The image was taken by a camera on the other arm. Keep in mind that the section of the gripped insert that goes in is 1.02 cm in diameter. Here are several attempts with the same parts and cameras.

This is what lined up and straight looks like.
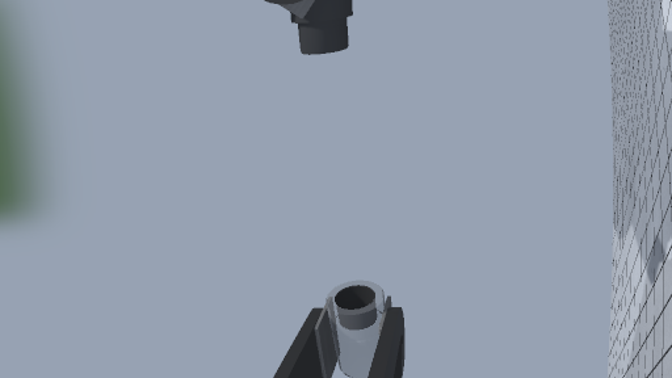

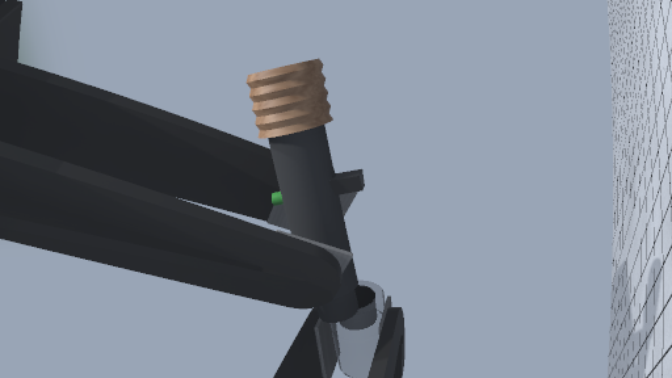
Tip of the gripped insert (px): (339, 312)
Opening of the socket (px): (354, 296)

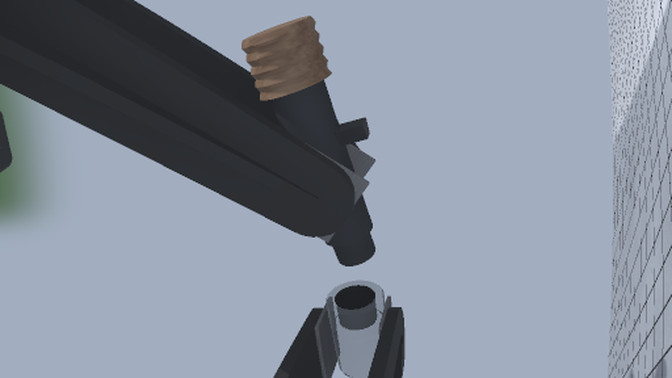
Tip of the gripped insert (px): (357, 255)
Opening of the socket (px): (354, 296)
